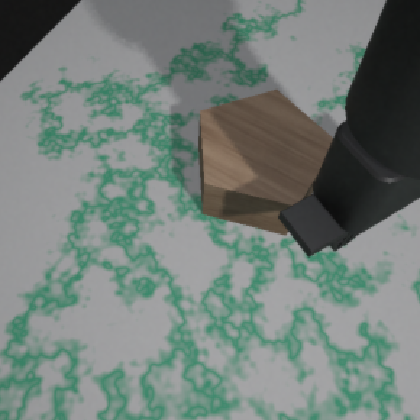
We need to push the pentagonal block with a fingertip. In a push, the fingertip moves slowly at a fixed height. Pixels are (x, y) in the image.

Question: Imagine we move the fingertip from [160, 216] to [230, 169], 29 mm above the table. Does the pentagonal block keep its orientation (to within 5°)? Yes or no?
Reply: Yes
